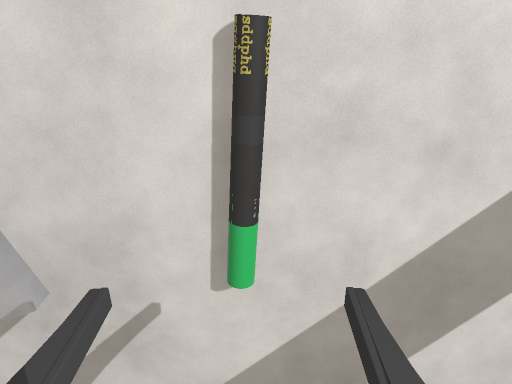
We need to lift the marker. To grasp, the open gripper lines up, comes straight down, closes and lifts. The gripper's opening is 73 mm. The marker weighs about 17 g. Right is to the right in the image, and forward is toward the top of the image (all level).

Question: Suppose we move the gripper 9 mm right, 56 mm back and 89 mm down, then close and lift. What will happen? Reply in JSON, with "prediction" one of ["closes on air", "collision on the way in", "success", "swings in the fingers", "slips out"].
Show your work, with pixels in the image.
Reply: Open fingertips: (195, 272) and (317, 271)
Their height above the table: 3 mm
Way in: clear.
The fingers overlap it by 13 mm from their tips.
Width at the pads: 15 mm
Once gripped, the pads press on it head-on.
Weight: about 17 g
Center of mass: (245, 168), 68 mm horizontally from the middle of where it's gripped
The pads can hold that.
Answer: {"prediction": "success"}
